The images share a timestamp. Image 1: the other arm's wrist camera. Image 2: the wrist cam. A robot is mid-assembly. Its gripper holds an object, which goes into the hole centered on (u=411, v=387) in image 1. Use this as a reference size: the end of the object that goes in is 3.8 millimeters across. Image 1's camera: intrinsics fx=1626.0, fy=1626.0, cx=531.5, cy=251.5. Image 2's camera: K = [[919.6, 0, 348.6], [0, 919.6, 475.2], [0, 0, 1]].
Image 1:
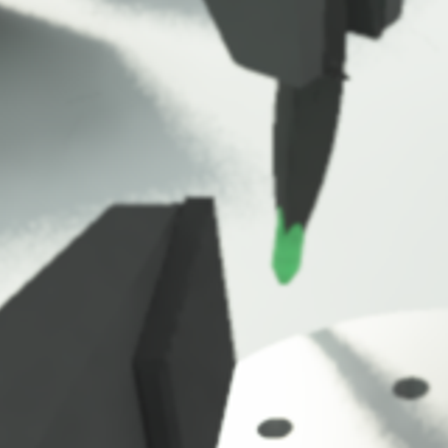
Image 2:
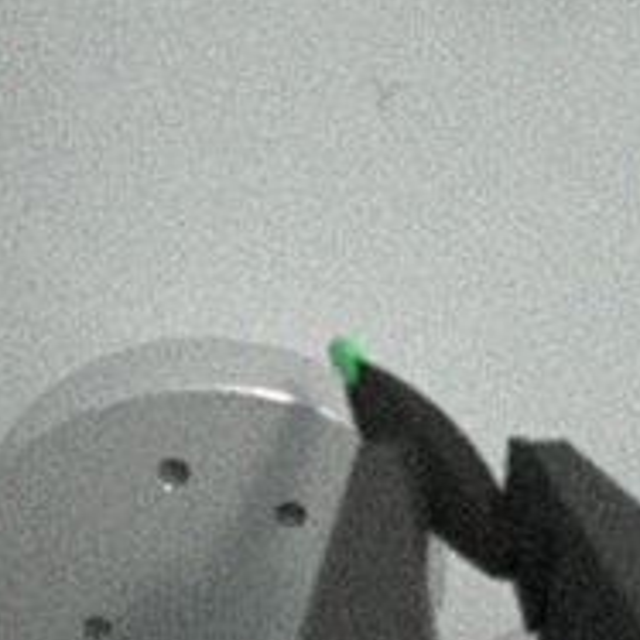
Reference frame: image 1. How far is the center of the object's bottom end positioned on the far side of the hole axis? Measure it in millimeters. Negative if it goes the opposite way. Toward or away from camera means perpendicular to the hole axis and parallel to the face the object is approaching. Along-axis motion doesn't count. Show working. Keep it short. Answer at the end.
Image 1: tip at [283, 283], hole at [411, 387]
Image 2: tip at [335, 343], hole at [290, 515]
Let g be the gap along the axis, d the offset away from image 1's camera, and s the offset to the right in image 1
s ≈ -13.9 mm
In image 1 it looks 13.6 mm out along the axis: 0.79 g + 0.61 d + 0.03 s = 13.6
In image 2 it looks -19.2 mm out along the axis: 0.58 g - 0.54 d + 0.61 s = -19.2
Solving: g = 1.3 mm, d = 21.3 mm
Answer: 21.3

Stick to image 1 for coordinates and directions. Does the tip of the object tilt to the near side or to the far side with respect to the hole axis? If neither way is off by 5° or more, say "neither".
near side

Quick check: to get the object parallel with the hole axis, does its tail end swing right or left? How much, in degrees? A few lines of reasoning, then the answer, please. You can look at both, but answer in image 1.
Tip at [283, 283]
20 mm back along its center line: [304, 129]
If it were straight, that would be at [269, 139]
The difference has a component of 34.7 px right
At about 8.65 px/mm, that's 34.7 / 8.65 = 4.0 mm
Its tail end leans asin(4.0 / 20) = 12° that way, so its tip points left
Answer: left, 12°
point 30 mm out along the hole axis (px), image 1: [399, 155]
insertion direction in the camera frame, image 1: [0.00, 0.84, 0.54]
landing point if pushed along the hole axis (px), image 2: [334, 338]
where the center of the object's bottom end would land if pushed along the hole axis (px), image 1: [284, 292]
